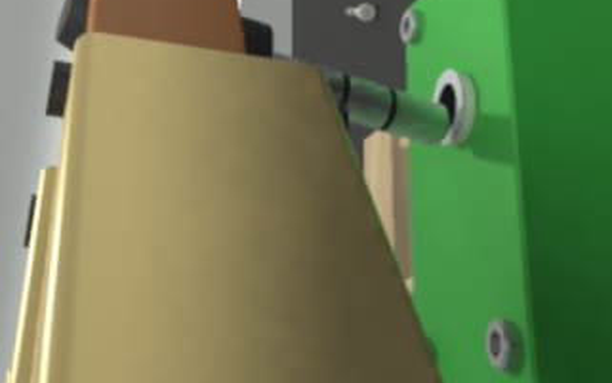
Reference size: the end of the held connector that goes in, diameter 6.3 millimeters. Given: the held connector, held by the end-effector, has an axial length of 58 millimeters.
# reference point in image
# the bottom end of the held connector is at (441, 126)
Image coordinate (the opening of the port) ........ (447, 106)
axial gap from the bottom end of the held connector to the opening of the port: 2 mm
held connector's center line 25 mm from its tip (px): (286, 78)
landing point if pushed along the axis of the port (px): (453, 128)

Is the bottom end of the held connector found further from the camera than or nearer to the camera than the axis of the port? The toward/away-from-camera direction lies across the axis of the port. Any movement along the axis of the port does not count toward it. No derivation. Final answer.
nearer

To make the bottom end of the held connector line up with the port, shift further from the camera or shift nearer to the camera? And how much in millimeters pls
3 mm further
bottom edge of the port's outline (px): (445, 130)

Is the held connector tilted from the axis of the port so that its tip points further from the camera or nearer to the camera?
further
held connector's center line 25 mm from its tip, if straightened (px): (276, 102)

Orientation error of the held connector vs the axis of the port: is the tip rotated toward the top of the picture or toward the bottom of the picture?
down

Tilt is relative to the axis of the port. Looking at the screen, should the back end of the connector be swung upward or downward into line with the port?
downward
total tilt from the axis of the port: 10°
